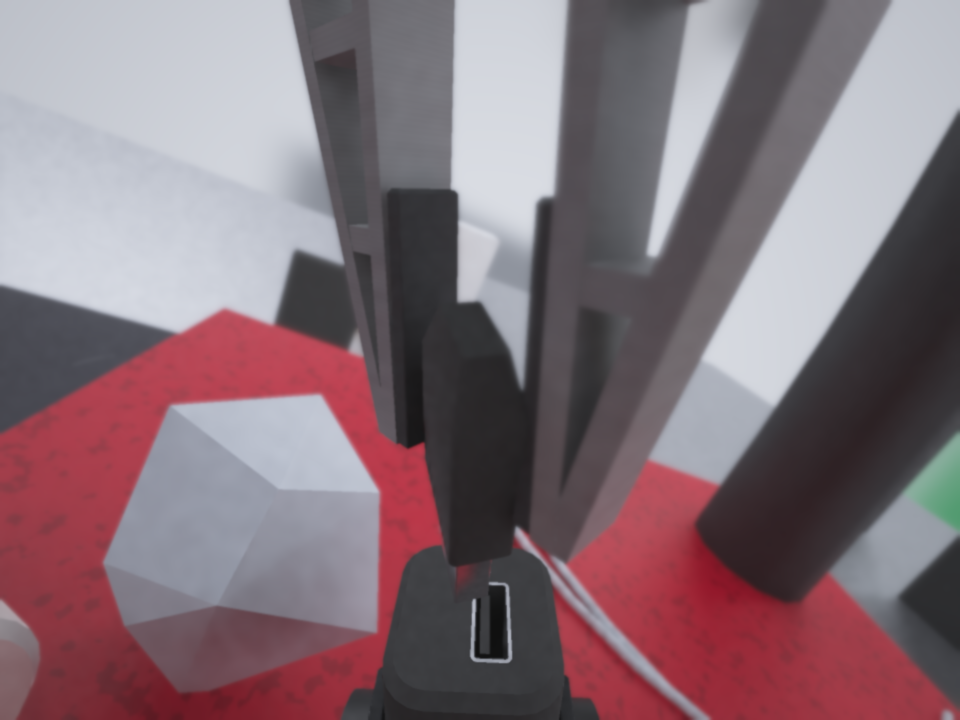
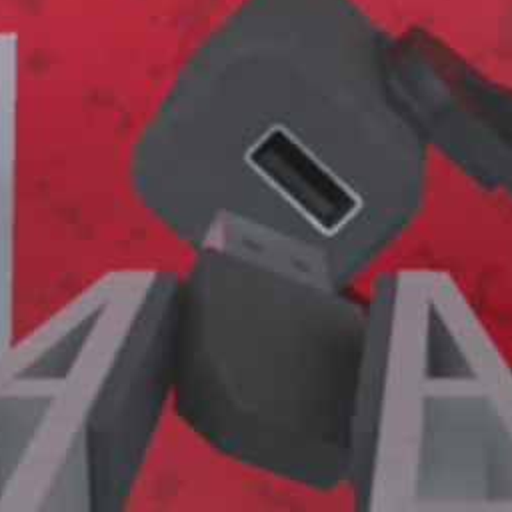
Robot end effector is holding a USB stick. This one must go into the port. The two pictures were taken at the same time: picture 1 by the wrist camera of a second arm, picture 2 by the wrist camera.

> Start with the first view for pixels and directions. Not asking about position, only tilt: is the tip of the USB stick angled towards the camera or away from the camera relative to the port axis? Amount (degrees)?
away, 11°
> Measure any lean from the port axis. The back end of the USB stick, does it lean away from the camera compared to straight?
No
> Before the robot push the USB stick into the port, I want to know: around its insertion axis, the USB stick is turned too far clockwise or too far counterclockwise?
Too far counterclockwise
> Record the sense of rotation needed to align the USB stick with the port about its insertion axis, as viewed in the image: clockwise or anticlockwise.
clockwise
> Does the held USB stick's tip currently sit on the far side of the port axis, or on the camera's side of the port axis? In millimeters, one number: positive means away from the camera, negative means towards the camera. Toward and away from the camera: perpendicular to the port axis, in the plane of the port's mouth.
0
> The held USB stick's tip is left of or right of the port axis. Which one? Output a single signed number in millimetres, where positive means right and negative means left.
-5
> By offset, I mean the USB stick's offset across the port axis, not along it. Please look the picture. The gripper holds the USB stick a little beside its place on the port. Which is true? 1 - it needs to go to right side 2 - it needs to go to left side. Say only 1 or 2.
1
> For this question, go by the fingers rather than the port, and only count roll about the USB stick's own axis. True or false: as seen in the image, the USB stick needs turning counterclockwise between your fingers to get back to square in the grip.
True
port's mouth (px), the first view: (491, 619)
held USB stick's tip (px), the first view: (461, 559)
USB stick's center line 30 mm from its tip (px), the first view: (469, 385)
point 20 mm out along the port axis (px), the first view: (496, 510)
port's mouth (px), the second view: (303, 180)
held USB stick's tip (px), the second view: (263, 247)
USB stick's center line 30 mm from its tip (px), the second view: (279, 406)
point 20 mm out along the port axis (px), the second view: (284, 245)
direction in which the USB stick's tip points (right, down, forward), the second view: [-0.16, -0.34, 0.93]
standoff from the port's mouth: 11 mm
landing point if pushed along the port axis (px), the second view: (275, 209)
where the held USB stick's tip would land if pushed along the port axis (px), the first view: (460, 618)
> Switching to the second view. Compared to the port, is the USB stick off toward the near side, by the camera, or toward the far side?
Toward the far side, 4 mm.
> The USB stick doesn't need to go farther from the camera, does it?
No, it doesn't.
